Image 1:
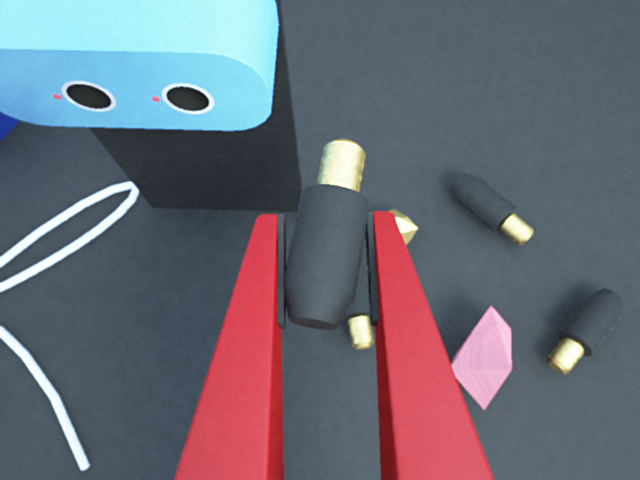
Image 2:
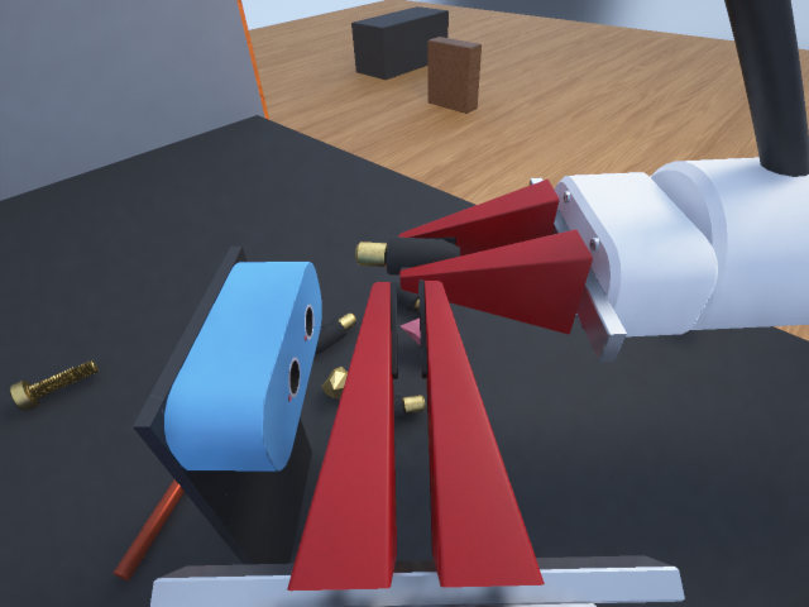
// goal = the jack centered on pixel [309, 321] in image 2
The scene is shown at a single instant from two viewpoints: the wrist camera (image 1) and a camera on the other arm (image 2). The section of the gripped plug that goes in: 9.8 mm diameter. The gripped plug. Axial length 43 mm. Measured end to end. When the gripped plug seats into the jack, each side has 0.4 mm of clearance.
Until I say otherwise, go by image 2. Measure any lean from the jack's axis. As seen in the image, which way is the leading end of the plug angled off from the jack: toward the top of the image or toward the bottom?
top
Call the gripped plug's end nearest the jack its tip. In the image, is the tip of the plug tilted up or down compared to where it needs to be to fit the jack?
up
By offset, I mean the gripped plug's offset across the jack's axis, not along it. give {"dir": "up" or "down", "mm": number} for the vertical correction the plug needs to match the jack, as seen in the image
{"dir": "down", "mm": 26.3}
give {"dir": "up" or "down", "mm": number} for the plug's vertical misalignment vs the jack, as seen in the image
{"dir": "up", "mm": 26.3}
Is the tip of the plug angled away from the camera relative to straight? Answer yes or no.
yes
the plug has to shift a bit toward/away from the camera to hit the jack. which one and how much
toward, 29.4 mm
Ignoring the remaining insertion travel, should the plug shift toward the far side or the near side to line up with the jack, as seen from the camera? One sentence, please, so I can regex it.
It should shift toward the near side.
